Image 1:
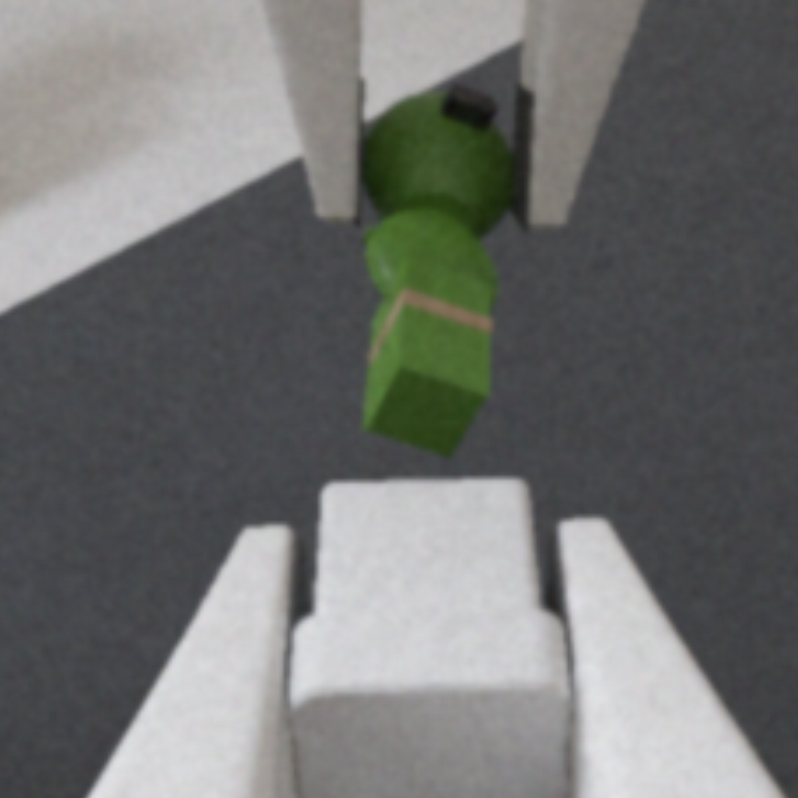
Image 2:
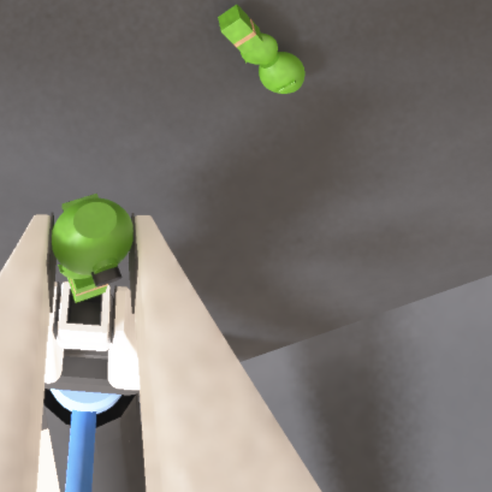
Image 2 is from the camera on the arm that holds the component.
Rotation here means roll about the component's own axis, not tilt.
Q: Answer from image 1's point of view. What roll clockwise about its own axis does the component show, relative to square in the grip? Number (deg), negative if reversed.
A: 20
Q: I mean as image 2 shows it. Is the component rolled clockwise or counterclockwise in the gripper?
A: counterclockwise
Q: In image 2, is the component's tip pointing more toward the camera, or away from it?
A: away
